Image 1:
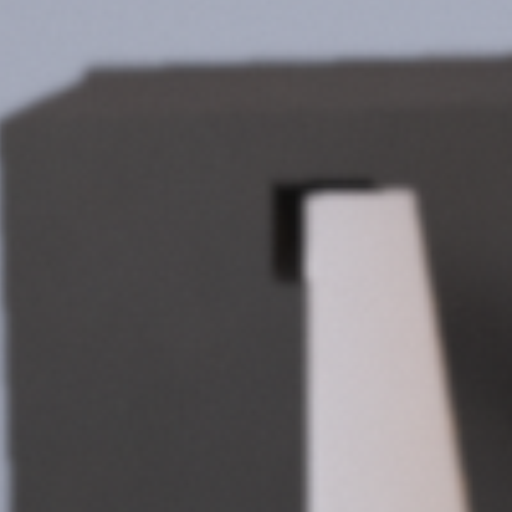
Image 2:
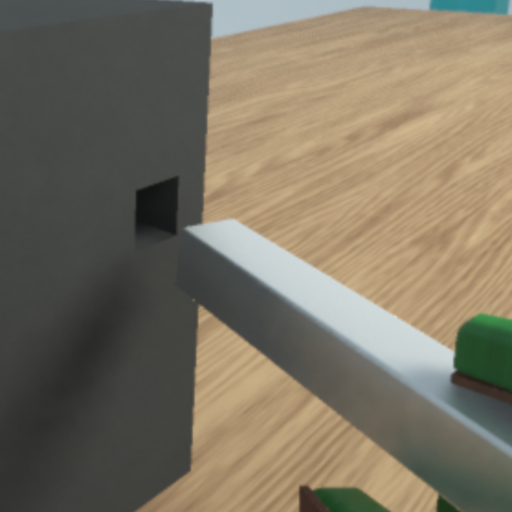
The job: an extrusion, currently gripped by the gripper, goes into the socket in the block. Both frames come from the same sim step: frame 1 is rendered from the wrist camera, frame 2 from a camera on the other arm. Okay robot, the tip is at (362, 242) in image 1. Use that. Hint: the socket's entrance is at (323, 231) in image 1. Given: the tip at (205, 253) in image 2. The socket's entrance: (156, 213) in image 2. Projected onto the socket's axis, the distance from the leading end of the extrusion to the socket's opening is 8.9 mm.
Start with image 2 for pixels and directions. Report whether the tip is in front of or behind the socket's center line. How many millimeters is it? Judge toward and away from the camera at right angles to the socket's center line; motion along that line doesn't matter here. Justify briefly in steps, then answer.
Image 2: tip at (205, 253), socket at (156, 213)
Image 1: tip at (362, 242), socket at (323, 231)
Let g be the gap along the axis, d the offset away from image 2's camera, and s the offset downward in image 2
s ≈ 3.3 mm
In image 2 it looks 8.8 mm out along the axis: 0.81 g + 0.59 d - 0.01 s = 8.8
In image 1 it looks 0.0 mm out along the axis: 0.23 g - 0.96 d + 0.18 s = 0.0
Solving: g = 8.9 mm, d = 2.8 mm
Answer: 2.8 mm behind

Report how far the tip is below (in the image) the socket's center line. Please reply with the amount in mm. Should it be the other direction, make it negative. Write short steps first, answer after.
Tip at (205, 253), socket at (156, 213)
Gap along the axis ≈ 8.9 mm
Pushed straight in, it lands at (159, 236)
Its miss has a component of 20.7 px toward the bottom of the picture
Scale that way ≈ 6.26 px/mm
Offset = 20.7 / 6.26 = 3.3 mm
Answer: 3.3

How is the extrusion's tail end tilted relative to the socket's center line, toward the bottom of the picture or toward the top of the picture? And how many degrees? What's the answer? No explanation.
11° down

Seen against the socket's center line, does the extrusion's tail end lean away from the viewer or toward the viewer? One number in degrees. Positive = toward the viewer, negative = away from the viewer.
13
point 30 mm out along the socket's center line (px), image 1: (299, 320)
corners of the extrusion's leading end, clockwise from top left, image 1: (307, 196), (416, 191), (415, 286), (309, 292)
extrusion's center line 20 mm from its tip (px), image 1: (373, 369)
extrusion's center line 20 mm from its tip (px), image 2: (299, 317)
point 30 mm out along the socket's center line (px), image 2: (335, 273)
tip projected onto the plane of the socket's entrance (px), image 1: (365, 221)
